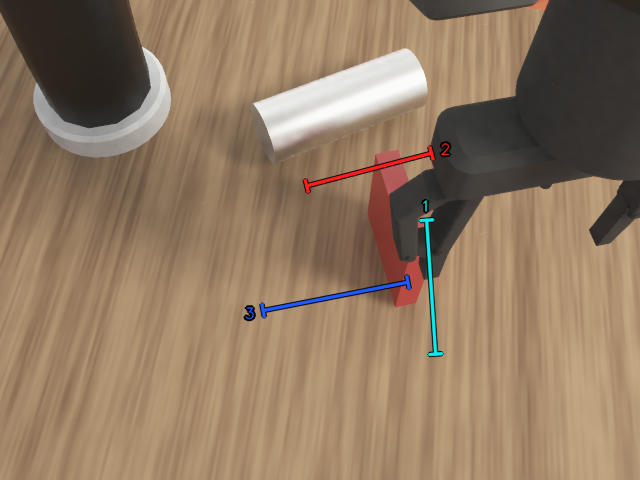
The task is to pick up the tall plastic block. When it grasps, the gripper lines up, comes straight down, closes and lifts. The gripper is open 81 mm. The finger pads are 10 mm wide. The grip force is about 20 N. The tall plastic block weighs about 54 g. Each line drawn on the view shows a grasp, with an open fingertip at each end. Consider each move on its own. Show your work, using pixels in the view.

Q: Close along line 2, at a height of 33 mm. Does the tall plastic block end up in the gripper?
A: Open fingertips: (306, 185) and (431, 153)
Way in: clear.
Between the pads: nothing. They close 7 mm to the side of it.
Answer: No

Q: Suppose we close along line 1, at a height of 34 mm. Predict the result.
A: Open fingertips: (435, 354) and (426, 220)
Way in: clear.
The fingers overlap it by 34 mm from their tips.
They only catch its edge, so the first finger pushes it aside.
Answer: A finger catches its edge, and pushes it aside.
